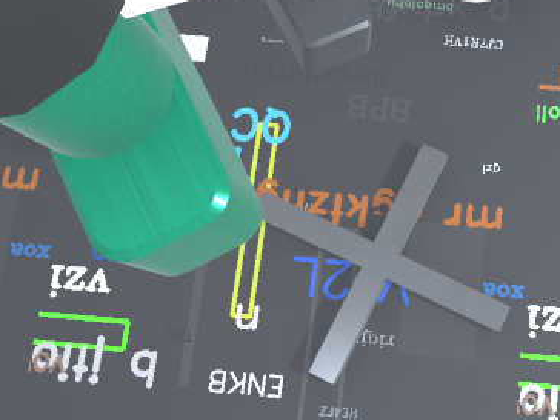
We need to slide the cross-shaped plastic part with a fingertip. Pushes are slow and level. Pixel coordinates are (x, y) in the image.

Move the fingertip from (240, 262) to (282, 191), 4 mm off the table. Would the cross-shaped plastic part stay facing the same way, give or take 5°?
No
